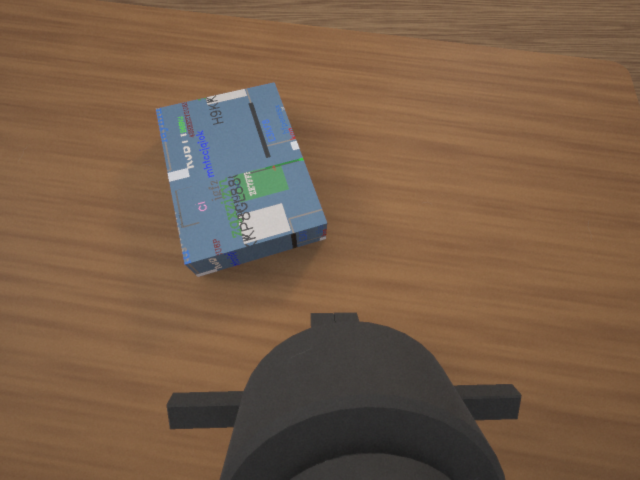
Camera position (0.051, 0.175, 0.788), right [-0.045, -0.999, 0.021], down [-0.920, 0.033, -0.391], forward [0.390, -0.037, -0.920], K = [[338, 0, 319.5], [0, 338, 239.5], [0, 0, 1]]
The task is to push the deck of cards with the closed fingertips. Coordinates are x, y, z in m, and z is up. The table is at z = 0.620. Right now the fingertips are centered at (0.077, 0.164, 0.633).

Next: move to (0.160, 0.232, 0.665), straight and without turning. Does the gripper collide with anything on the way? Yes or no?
No
